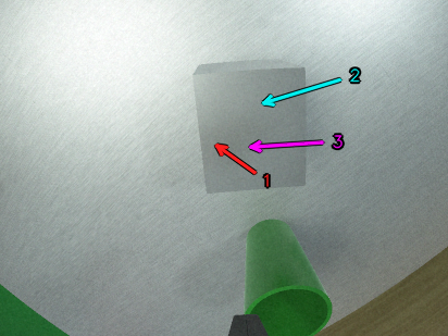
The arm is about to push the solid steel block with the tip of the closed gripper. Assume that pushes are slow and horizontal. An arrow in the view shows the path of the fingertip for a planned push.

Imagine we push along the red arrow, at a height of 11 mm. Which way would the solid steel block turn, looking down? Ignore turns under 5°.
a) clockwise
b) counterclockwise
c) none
a
